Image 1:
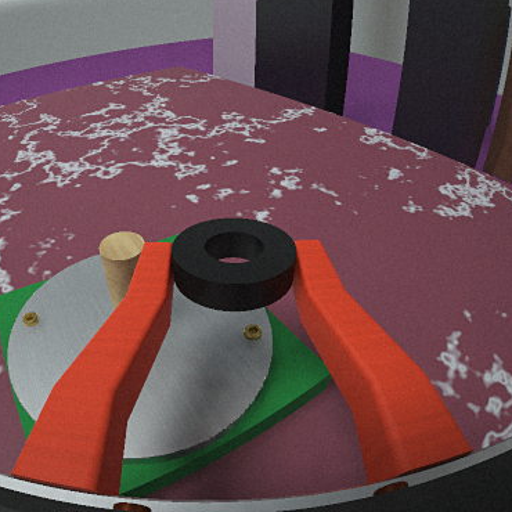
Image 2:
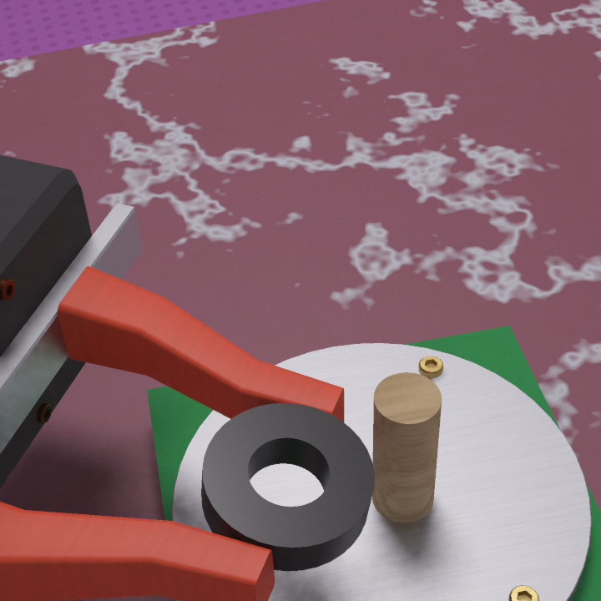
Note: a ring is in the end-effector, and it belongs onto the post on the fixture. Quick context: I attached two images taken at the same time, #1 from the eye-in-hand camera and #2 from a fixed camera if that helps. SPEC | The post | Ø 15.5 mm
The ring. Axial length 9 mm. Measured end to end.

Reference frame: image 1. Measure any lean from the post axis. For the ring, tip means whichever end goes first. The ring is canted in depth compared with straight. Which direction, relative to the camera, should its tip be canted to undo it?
Away from the camera

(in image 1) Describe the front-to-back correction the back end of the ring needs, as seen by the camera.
Leaning toward the camera

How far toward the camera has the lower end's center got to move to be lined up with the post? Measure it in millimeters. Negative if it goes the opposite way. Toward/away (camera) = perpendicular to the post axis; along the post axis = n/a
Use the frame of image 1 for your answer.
-20

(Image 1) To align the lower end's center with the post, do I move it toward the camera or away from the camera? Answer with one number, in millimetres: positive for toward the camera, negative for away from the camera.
-20

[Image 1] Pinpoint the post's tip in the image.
[121, 245]

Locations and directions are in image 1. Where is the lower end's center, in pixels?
[233, 273]

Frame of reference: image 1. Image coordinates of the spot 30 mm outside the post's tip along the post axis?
[108, 165]

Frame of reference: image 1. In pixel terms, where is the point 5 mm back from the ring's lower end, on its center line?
[233, 258]

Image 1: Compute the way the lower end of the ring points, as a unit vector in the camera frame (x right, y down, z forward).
[0.01, 0.93, 0.37]

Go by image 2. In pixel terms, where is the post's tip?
[407, 397]

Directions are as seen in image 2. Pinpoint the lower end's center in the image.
[285, 496]

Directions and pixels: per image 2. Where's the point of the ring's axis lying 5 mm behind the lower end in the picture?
[287, 483]

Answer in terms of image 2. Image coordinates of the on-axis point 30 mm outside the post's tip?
[412, 303]

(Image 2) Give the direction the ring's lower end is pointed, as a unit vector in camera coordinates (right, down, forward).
[-0.09, 0.69, 0.72]

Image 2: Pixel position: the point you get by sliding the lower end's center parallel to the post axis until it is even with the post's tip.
[285, 503]

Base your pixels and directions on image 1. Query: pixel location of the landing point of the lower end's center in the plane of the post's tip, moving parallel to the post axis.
[233, 279]

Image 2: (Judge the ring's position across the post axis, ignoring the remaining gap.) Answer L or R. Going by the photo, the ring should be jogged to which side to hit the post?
R

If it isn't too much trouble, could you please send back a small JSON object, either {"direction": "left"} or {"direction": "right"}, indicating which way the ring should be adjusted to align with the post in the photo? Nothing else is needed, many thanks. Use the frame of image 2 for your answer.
{"direction": "right"}
